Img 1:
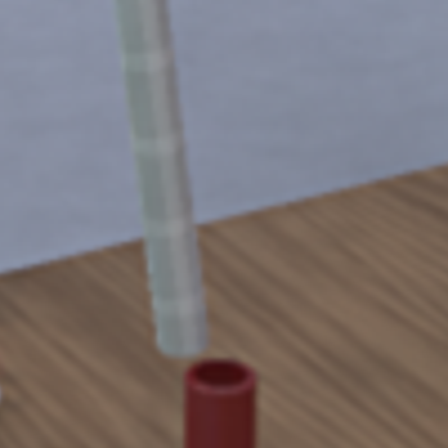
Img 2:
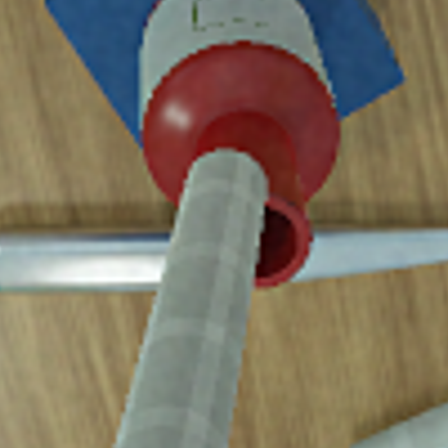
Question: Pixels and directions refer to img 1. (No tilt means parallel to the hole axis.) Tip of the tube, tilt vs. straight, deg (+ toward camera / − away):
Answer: -3°
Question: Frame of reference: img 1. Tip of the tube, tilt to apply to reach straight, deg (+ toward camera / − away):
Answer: 3°
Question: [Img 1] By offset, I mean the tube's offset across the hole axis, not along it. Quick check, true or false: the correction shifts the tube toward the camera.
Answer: True
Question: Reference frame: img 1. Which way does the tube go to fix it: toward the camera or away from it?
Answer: Toward the camera, 7.5 mm.
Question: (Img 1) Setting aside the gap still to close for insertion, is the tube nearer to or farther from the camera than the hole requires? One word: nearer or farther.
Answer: farther
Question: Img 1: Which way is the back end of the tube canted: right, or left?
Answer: It's canted left.
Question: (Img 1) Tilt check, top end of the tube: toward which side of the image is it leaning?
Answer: Left
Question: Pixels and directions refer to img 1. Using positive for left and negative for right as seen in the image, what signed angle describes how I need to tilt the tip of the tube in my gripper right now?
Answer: 7°
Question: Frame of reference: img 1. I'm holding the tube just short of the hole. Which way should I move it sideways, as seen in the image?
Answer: Right.
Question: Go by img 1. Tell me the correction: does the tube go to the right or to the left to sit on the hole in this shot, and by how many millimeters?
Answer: To the right, 7.5 millimeters
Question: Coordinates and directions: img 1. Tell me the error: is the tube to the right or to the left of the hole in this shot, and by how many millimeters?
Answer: To the left, 7.5 millimeters
